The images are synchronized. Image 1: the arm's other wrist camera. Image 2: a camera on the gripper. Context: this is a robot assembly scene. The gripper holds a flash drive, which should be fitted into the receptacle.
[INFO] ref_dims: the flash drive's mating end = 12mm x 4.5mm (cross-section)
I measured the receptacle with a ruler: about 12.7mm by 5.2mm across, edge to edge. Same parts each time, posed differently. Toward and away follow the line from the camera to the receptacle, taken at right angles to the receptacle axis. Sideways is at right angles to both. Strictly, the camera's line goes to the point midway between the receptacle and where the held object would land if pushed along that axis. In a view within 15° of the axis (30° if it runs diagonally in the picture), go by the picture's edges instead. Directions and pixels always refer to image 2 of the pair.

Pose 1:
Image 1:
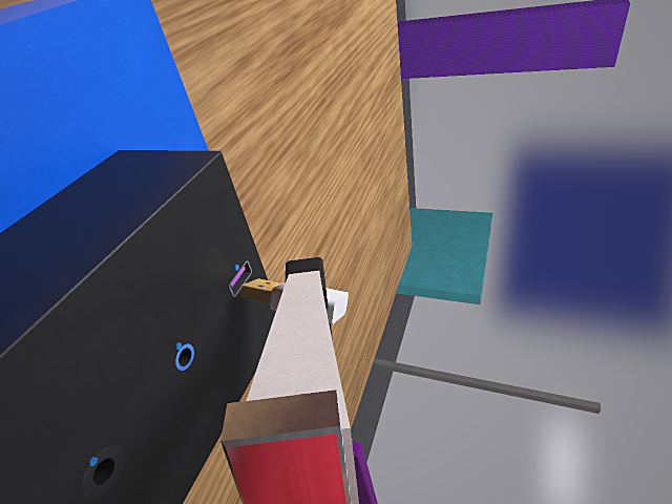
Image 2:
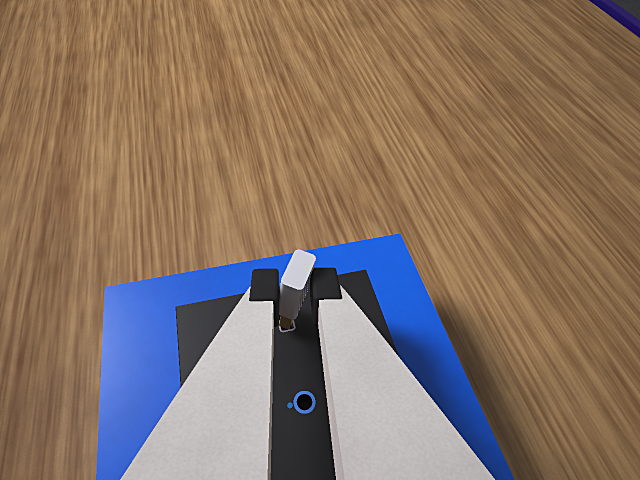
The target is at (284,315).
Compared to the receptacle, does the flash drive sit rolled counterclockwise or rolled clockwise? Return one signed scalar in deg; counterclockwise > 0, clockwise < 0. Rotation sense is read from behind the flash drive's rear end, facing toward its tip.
-34
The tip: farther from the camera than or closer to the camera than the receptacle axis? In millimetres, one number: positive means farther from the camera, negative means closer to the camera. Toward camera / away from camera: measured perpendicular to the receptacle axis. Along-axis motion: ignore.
-2
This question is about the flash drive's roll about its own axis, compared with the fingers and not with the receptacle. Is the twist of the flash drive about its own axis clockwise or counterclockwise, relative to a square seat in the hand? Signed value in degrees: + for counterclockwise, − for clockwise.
-22
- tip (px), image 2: (289,315)

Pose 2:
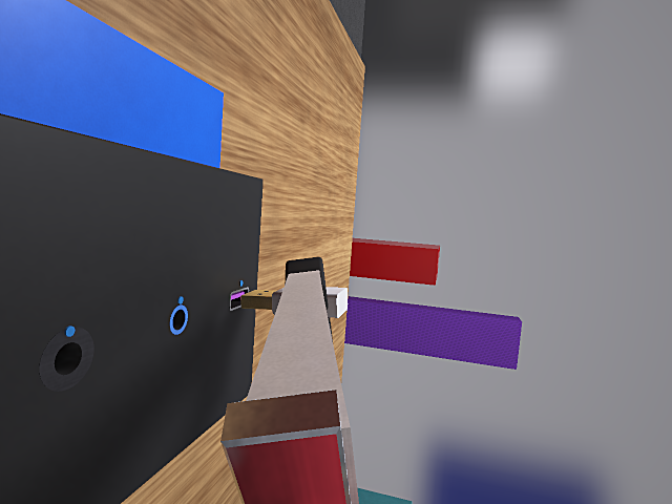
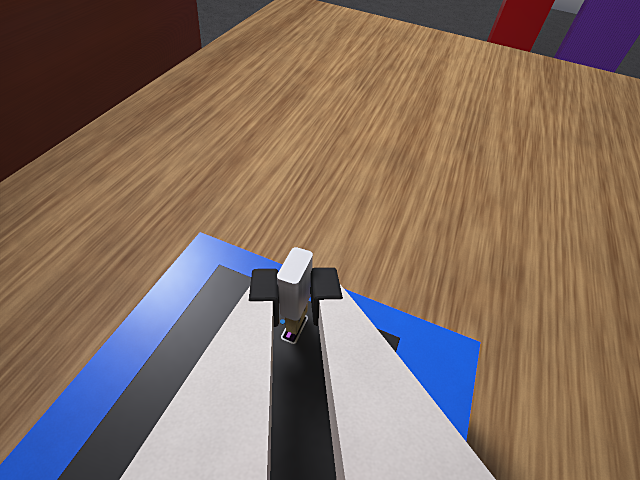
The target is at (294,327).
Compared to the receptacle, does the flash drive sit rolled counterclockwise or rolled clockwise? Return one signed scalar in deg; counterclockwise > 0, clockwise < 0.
1
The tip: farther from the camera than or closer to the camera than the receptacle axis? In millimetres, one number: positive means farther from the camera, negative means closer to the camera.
2
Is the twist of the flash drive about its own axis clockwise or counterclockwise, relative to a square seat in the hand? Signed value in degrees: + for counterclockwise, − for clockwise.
-24
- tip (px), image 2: (296,320)

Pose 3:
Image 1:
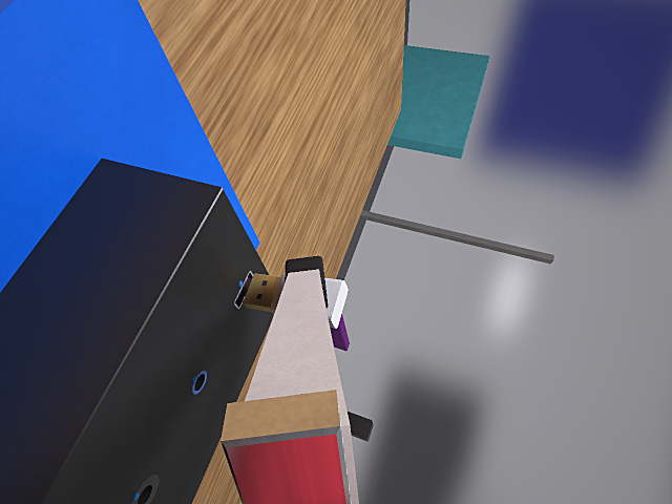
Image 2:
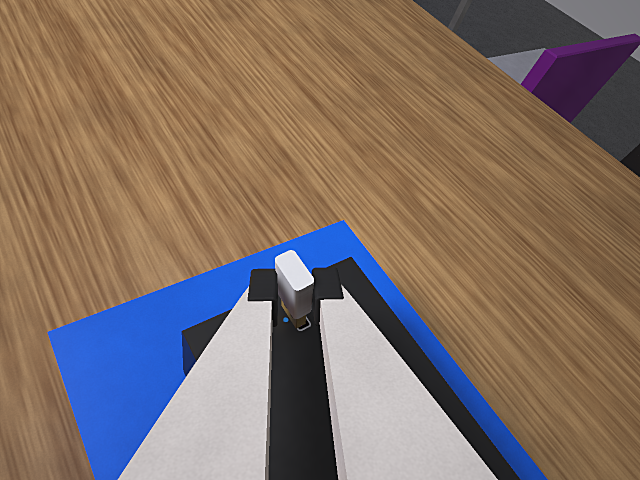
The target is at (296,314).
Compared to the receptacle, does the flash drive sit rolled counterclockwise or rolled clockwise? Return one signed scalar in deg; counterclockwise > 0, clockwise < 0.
-1
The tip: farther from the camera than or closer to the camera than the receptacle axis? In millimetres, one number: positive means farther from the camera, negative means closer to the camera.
-2
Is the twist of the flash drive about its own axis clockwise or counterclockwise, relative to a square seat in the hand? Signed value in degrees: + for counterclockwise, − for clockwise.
29
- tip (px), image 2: (293,314)

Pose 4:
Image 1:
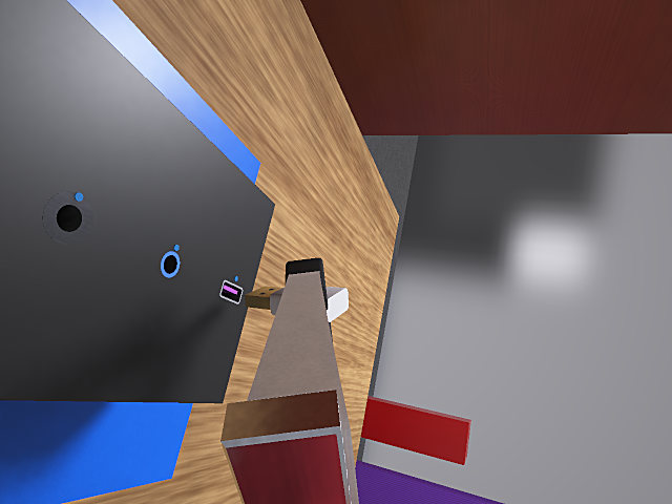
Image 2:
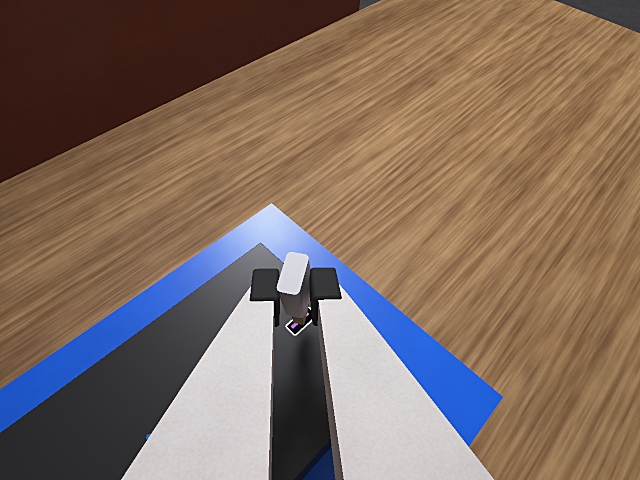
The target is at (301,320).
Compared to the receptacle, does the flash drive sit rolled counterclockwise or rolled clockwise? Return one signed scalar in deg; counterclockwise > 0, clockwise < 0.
31
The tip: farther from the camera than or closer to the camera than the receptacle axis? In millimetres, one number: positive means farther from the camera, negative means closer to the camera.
0
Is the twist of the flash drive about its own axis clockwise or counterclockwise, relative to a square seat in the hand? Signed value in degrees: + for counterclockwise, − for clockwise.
-16
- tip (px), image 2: (302,310)

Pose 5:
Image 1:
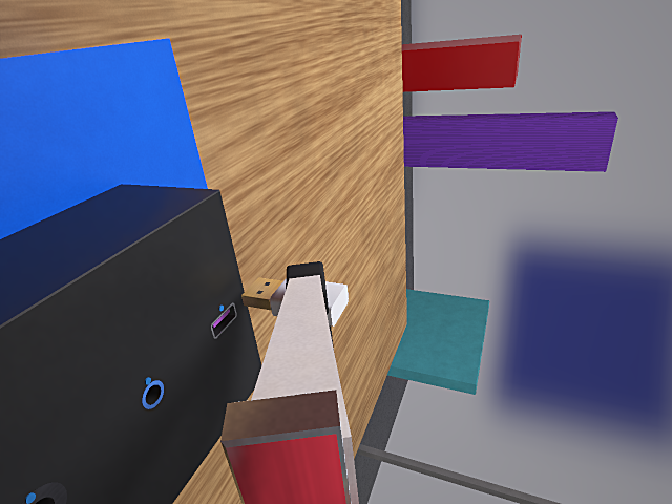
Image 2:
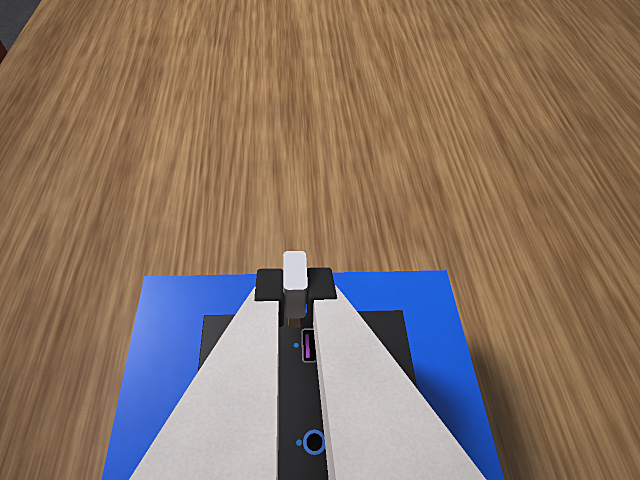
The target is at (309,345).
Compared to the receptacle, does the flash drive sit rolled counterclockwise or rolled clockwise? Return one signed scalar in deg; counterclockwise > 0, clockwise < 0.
0
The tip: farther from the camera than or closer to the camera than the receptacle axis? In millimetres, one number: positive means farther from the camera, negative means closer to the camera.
10
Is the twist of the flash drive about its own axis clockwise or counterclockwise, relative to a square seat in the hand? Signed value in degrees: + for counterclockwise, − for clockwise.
0
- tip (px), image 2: (294,314)
